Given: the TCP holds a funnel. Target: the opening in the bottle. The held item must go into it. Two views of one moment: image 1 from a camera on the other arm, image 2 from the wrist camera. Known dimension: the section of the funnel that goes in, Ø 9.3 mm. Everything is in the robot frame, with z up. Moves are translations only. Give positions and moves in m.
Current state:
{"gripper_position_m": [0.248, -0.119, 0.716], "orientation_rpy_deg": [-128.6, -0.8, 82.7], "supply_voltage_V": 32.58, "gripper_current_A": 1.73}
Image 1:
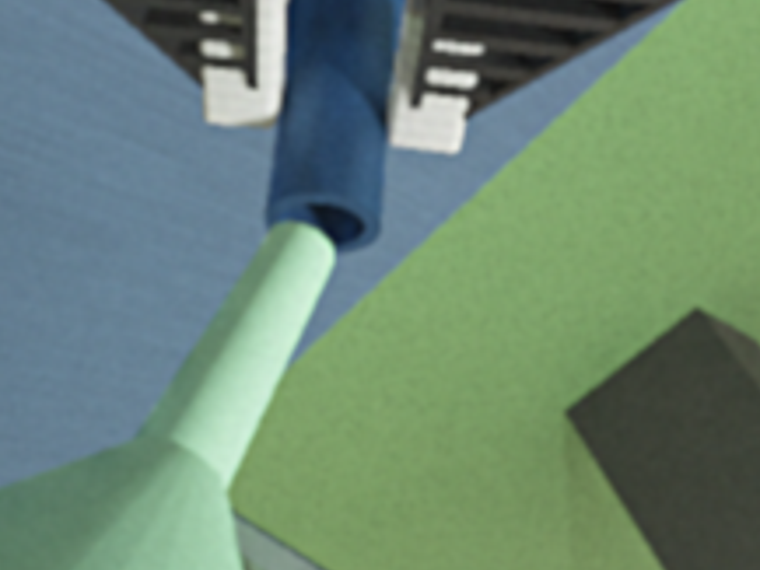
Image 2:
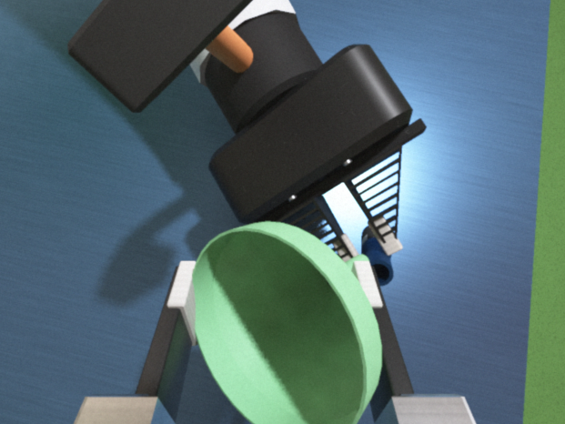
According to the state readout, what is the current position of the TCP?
[0.248, -0.119, 0.716]
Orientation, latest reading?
[-128.6, -0.8, 82.7]
